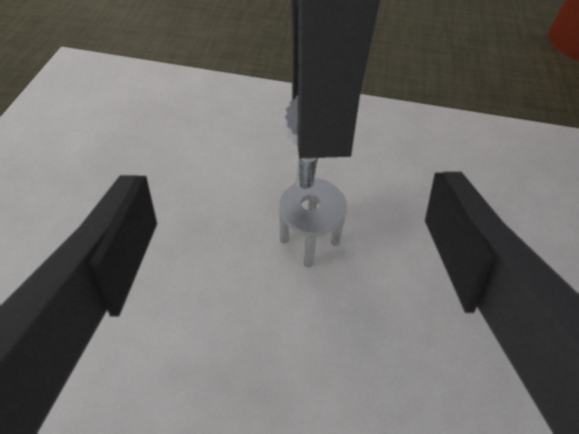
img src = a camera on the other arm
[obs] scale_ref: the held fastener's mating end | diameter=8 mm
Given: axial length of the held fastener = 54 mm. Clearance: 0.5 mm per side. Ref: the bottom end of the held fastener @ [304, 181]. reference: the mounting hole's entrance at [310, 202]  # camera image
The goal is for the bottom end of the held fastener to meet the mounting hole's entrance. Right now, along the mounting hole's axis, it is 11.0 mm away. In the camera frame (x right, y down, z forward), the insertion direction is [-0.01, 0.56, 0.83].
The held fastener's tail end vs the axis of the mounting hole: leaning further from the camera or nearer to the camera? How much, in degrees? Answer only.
nearer, 15°
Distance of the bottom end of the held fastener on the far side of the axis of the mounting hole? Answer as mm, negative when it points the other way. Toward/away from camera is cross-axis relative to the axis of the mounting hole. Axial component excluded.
3
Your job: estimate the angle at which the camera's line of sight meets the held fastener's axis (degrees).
24°
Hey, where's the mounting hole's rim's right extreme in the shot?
[320, 203]
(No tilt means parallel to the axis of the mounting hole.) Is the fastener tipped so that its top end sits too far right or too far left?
right
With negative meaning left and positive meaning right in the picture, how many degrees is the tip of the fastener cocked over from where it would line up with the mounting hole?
-2°
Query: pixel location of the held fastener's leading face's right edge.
[313, 182]
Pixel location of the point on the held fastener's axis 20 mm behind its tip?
[307, 162]
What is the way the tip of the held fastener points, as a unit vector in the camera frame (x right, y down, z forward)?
[-0.02, 0.32, 0.95]
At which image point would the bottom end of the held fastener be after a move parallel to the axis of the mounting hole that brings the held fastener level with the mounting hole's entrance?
[304, 196]
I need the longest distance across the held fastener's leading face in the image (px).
17 px
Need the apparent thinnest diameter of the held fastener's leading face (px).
16 px
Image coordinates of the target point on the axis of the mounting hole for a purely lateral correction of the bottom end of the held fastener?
[311, 187]
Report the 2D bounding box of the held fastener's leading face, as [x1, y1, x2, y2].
[296, 174, 313, 189]
